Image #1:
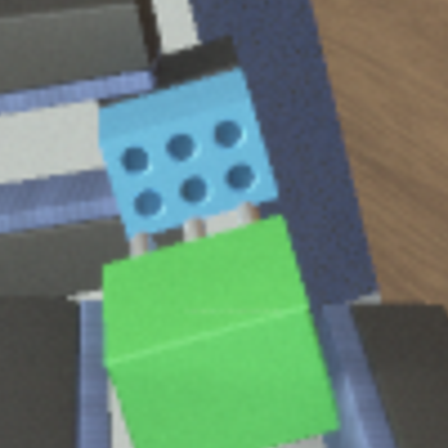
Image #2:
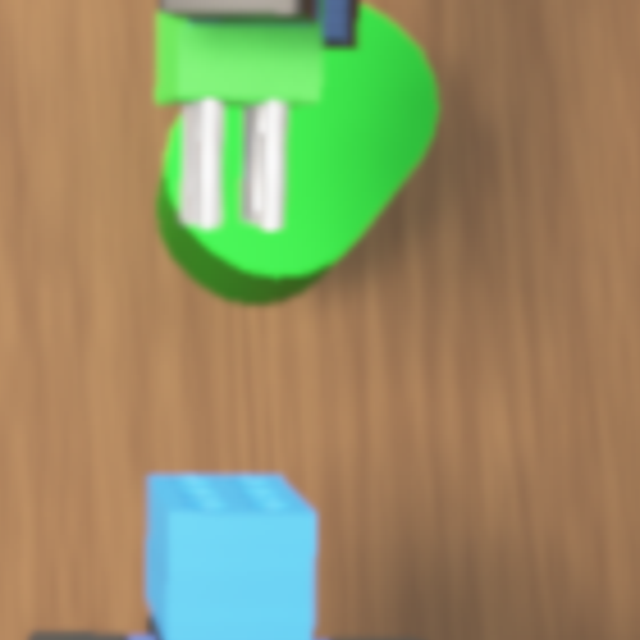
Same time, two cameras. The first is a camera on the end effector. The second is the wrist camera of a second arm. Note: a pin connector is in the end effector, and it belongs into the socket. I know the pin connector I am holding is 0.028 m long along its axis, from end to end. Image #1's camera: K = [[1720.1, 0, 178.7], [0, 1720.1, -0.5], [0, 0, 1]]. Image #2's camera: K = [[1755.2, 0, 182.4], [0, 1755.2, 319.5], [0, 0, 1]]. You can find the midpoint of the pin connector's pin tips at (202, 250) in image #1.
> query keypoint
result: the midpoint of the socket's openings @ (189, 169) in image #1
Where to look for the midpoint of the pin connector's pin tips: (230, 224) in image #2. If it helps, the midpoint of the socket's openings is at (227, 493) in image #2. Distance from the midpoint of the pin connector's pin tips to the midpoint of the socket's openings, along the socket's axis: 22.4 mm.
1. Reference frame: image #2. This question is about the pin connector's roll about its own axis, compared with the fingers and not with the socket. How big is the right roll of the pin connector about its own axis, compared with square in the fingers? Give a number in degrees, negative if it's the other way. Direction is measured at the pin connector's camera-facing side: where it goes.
18
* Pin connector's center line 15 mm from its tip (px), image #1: (213, 321)
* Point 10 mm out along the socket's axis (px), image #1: (194, 204)
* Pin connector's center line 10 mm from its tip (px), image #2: (234, 101)
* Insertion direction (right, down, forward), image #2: [-0.02, 1.00, 0.09]
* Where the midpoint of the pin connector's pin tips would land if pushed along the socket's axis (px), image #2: (223, 493)
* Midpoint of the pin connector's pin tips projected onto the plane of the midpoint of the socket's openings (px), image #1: (188, 166)
